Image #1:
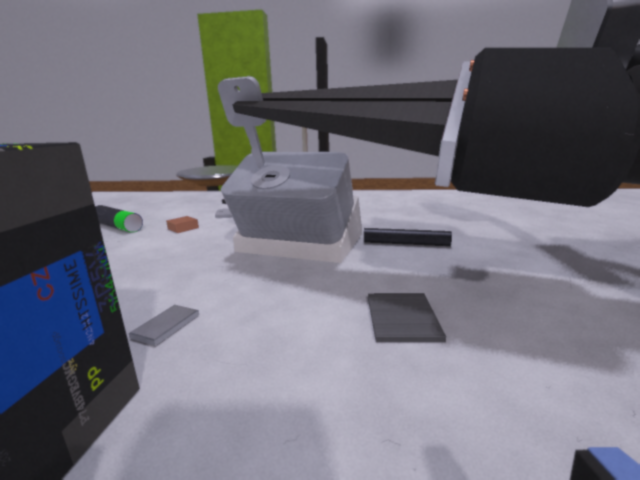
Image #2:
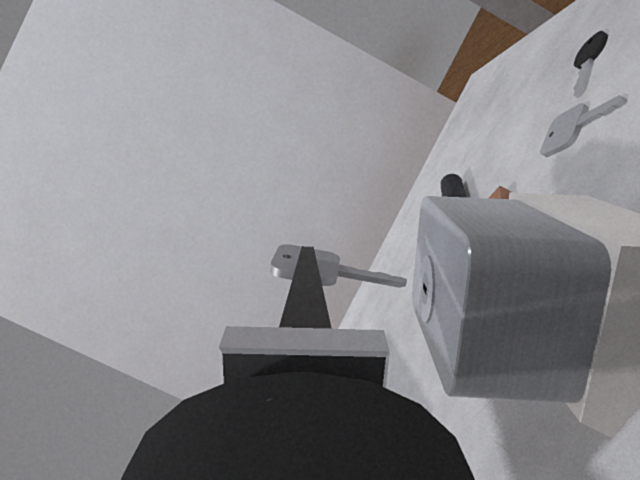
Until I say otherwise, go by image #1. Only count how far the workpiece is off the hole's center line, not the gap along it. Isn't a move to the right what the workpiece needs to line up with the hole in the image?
Yes

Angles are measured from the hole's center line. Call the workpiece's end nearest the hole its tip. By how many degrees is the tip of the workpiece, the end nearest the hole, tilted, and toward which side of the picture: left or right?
2° to the left

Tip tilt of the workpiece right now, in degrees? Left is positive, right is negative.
+2°

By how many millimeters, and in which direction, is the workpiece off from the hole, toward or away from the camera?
2.9 mm away from the camera

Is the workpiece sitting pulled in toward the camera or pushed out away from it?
Pushed out away from the camera, 2.9 mm.

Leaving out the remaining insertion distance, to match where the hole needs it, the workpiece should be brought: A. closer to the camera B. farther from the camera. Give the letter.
A

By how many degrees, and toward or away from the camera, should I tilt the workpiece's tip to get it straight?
8 degrees, away from the camera.

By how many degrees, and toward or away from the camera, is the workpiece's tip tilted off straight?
8 degrees, toward the camera.
